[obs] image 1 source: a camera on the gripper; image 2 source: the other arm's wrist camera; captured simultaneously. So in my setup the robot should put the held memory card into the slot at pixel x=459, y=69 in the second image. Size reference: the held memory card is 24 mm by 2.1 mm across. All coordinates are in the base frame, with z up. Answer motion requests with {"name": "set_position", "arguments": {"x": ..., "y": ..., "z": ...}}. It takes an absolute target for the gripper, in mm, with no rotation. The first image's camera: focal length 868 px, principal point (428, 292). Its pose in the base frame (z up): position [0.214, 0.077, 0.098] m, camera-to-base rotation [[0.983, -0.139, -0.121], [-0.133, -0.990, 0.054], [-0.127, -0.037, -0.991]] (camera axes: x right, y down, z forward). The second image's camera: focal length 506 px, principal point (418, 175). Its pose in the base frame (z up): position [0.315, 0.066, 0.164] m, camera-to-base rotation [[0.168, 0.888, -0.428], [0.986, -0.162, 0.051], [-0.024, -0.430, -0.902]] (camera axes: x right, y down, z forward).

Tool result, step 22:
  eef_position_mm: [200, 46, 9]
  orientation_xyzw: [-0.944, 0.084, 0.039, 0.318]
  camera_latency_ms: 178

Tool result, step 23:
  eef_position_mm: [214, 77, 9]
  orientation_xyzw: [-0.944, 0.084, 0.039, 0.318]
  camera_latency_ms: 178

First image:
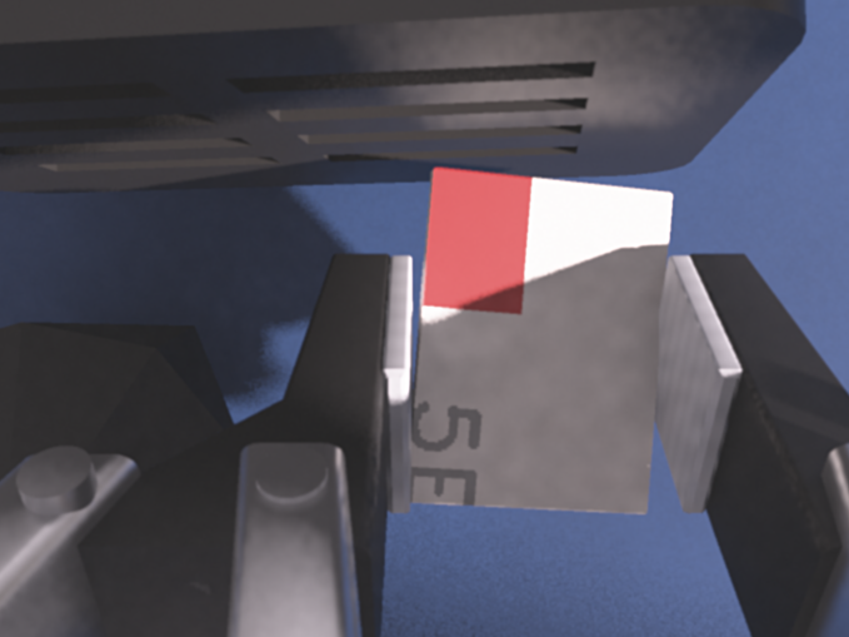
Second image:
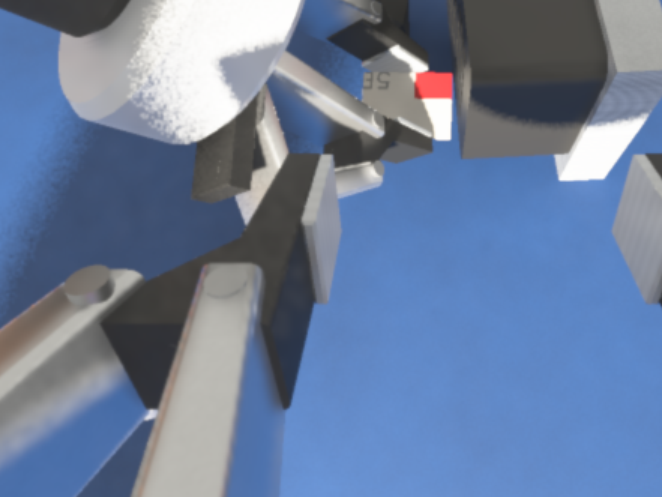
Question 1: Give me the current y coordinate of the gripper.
77

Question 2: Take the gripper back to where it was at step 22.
{"name": "set_position", "arguments": {"x": 200, "y": 46, "z": 9}}

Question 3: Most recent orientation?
[-0.944, 0.084, 0.039, 0.318]
